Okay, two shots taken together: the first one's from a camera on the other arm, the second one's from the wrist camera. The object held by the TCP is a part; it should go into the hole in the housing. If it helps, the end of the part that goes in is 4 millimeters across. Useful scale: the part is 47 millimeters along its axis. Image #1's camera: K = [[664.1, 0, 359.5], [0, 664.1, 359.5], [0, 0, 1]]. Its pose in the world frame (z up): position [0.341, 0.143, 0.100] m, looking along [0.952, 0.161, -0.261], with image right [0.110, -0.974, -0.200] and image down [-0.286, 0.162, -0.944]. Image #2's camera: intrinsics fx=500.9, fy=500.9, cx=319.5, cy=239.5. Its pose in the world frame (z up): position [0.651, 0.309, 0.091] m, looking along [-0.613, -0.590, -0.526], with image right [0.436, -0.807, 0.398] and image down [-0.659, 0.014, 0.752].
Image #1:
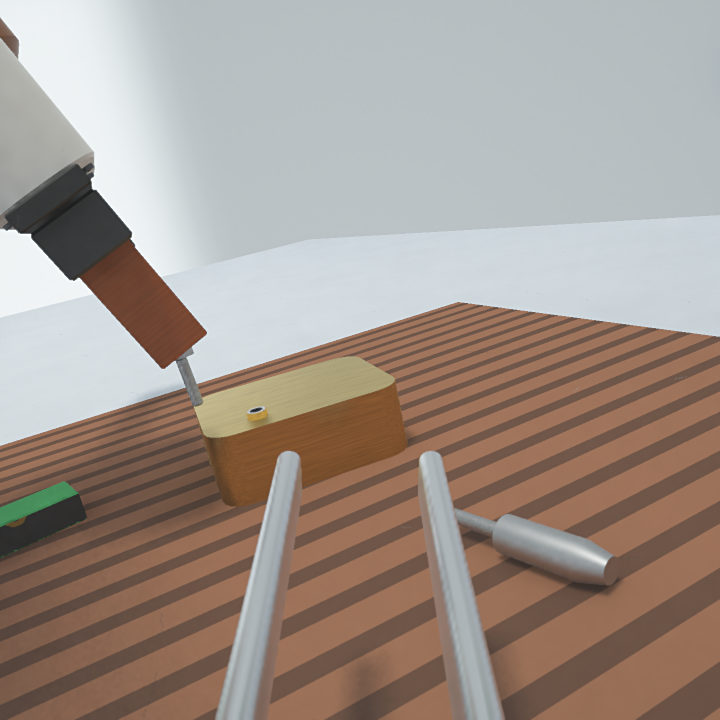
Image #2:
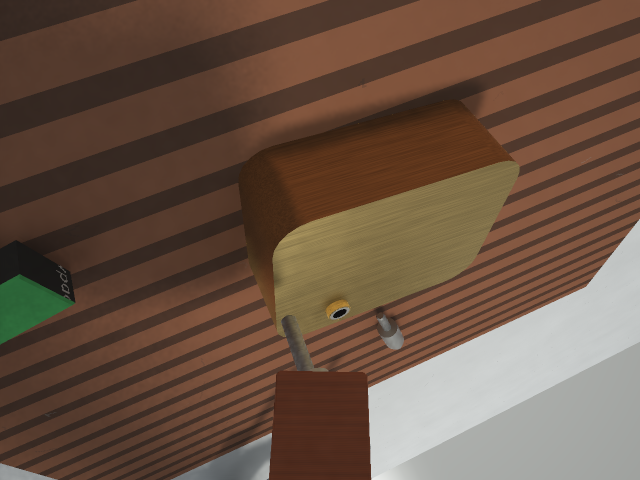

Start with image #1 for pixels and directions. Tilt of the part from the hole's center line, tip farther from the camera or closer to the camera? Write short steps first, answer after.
If it were straight, the part would be seen about 74° from end-on
It's seen about 81° from end-on
Its tail end leans 81 - 74 = 7° farther from the camera, so its tip points closer to the camera
Final answer: Closer
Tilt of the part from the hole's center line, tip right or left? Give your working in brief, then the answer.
Tip at (198,405)
10 mm back along its center line: (188,379)
If it were straight, that would be at (191,378)
The difference has a component of 2.6 px left
At about 2.93 px/mm, that's 2.6 / 2.93 = 0.9 mm
Its tail end leans asin(0.9 / 10) = 5° that way, so its tip points right
Final answer: Right
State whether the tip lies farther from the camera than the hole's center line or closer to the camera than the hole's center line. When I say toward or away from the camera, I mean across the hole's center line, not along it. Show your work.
Image #1: tip at (198,405), hole at (256,410)
Image #2: tip at (287,318), hole at (339,313)
Let g be the gap along the axis, d the offset away from image #1's camera, and s the offset to the right in image #1
s ≈ -18.5 mm
In image #1 it looks 7.0 mm out along the axis: 0.96 g + 0.3 d + 0.01 s = 7.0
In image #2 it looks -5.0 mm out along the axis: 0.92 g - 0.37 d + 0.13 s = -5.0
Solving: g = 3.0 mm, d = 14.4 mm
Final answer: Farther
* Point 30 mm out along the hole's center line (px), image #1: (234,326)
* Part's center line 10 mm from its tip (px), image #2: (299,350)
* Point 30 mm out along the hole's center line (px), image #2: (387,407)
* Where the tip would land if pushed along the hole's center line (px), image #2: (283,308)
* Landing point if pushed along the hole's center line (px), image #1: (200,413)
